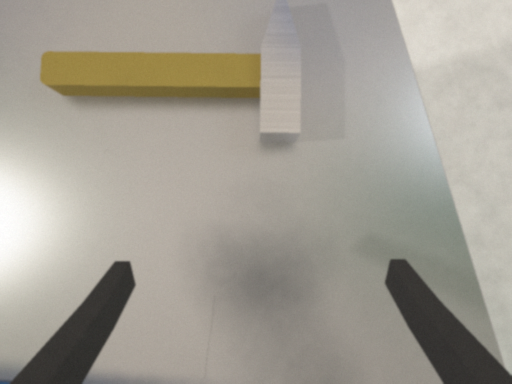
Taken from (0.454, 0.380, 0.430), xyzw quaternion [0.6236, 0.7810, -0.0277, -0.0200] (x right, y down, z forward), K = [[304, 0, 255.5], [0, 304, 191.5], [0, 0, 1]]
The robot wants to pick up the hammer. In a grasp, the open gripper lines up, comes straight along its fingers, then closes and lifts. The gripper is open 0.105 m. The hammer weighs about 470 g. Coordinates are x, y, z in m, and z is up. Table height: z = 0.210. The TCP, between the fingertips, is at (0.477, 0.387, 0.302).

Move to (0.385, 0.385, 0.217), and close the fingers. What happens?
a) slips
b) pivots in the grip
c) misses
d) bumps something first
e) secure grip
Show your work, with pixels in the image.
Open fingertips: (211, 120) and (359, 119)
Their height above the table: 0.007 m
Way in: clear.
The fingers overlap it by 0.023 m from their tips.
Width at the pads: 0.026 m
Once gripped, the pads press on it head-on.
Weight: about 470 g
Center of mass: (268, 79)
The pads can hold that.
Answer: e
